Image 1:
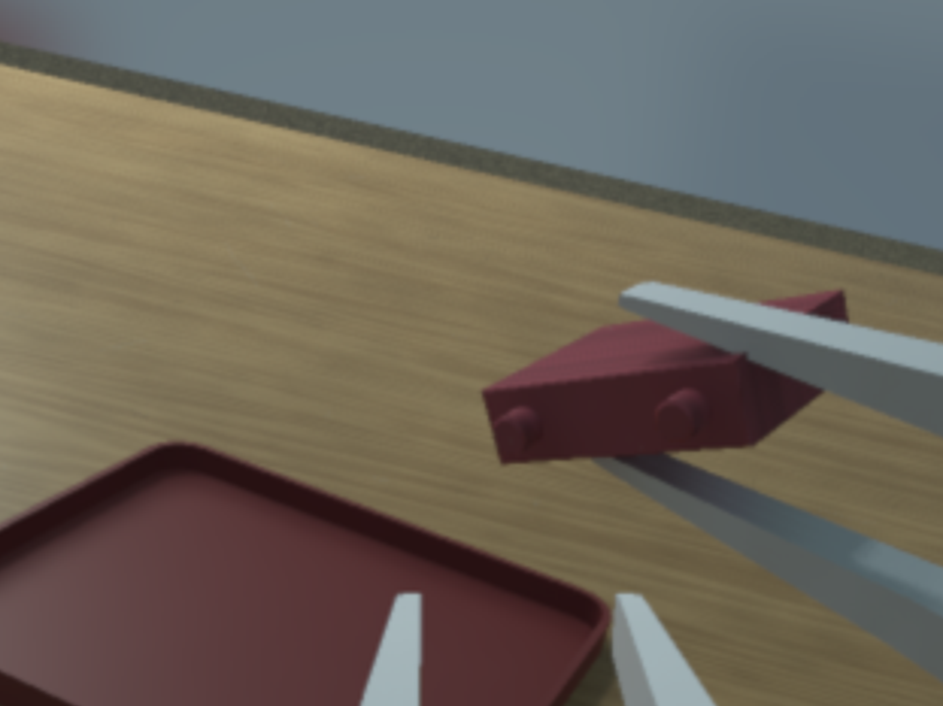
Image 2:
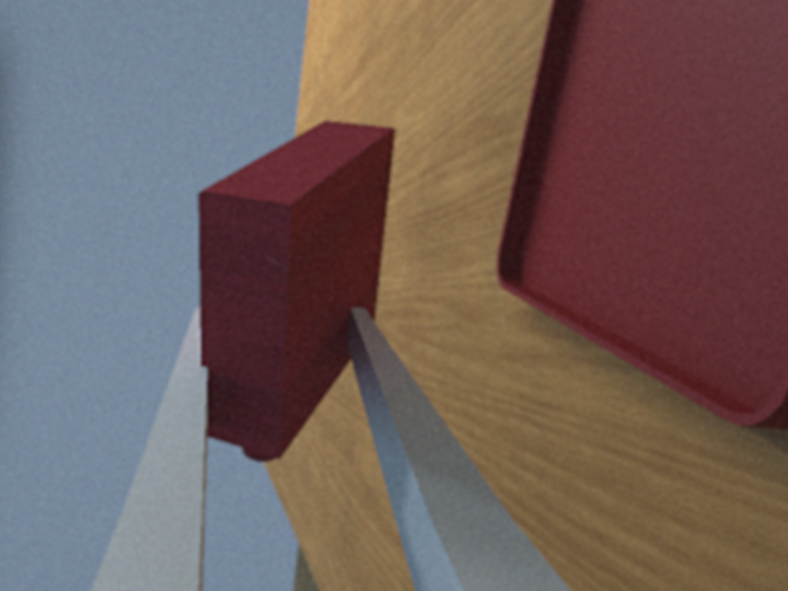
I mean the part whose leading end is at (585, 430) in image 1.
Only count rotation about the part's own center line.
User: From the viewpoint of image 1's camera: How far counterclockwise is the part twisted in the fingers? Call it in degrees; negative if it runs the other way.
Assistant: 27
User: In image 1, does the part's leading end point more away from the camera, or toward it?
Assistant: Toward
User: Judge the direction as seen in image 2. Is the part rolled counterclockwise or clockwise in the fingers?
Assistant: Clockwise
